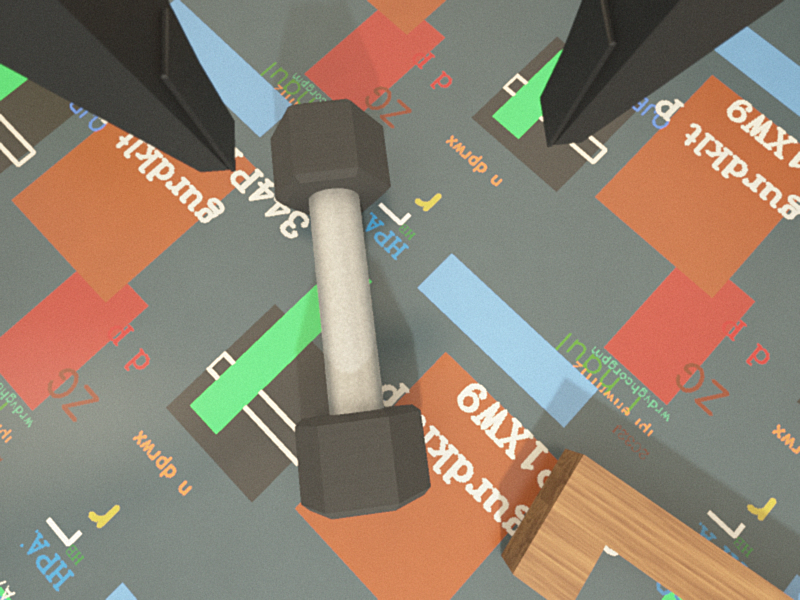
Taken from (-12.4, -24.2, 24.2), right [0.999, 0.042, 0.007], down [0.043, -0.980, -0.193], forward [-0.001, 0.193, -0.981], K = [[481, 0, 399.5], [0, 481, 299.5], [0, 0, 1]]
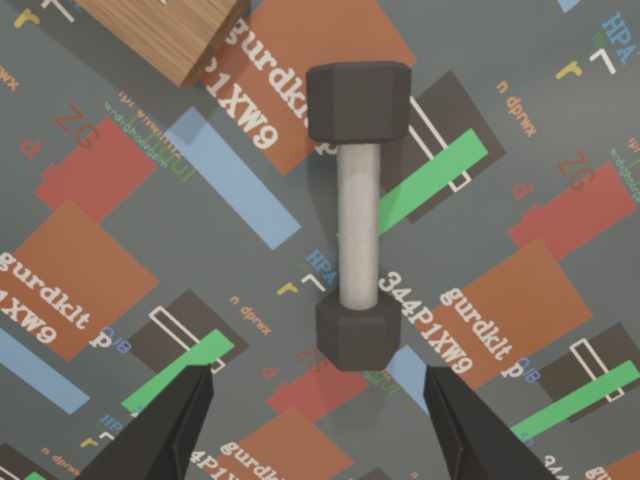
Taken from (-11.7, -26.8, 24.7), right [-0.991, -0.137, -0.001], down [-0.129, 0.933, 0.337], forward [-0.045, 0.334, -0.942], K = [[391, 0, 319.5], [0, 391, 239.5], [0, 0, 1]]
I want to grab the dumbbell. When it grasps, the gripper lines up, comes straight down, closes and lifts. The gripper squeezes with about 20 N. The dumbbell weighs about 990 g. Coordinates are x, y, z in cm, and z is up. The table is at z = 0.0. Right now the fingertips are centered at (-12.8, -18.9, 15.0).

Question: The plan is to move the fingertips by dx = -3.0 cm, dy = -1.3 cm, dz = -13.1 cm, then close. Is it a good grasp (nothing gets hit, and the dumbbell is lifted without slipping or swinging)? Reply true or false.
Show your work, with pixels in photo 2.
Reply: Open fingertips: (318, 222) and (422, 223)
Their height above the table: 1.9 cm
Way in: clear.
The fingers overlap it by 1.7 cm from their tips.
Width at the pads: 2.4 cm
Once gripped, the pads press on it head-on.
Weight: about 990 g
Center of mass: (358, 226), 0.1 cm horizontally from the middle of where it's gripped
The pads can hold that.
Answer: true
